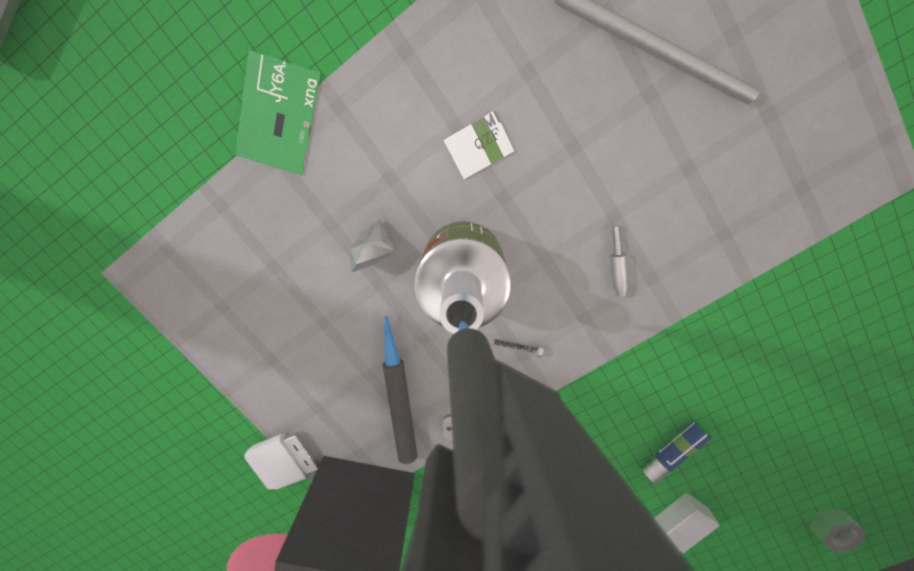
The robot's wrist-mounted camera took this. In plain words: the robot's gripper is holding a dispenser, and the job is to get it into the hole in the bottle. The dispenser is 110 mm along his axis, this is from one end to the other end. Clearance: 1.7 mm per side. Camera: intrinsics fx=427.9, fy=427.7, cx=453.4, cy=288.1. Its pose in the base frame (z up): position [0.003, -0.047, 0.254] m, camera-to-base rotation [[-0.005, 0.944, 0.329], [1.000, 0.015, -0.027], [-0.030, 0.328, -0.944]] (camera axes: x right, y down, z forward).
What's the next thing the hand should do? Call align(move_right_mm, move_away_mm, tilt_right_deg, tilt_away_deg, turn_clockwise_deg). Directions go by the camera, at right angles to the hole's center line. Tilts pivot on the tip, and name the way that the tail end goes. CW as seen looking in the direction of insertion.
align(-0.5, 0.8, -4, 10, 0)
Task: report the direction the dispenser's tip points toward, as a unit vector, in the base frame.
[0.17, -0.07, -0.98]
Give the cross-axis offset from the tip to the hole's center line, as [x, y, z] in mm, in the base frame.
[0.8, -0.6, 0.0]
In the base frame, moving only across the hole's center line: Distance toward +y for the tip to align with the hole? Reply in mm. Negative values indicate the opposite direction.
-0.6
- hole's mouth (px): (461, 314)
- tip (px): (462, 323)
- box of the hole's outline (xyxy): [446, 300, 476, 328]
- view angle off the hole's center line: 22.7°
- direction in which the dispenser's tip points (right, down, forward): [-0.04, -0.17, 0.99]
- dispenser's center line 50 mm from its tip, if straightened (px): (460, 393)
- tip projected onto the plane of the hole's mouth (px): (462, 312)
